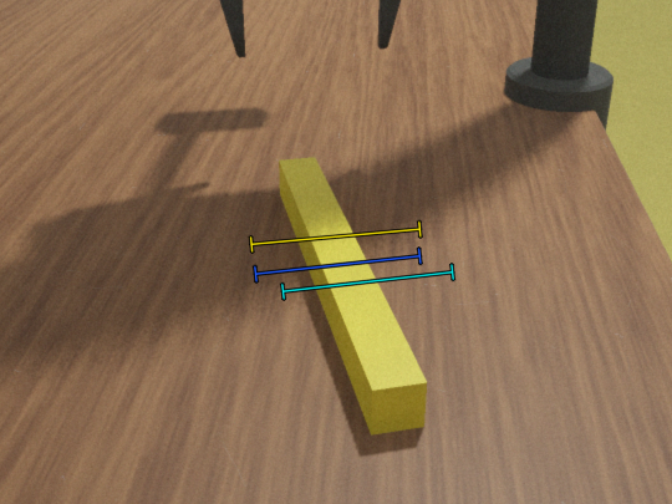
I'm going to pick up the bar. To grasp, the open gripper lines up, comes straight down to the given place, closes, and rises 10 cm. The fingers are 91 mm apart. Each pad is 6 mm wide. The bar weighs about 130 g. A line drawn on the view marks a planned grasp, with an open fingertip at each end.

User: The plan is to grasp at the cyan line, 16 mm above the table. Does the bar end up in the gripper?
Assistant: Yes
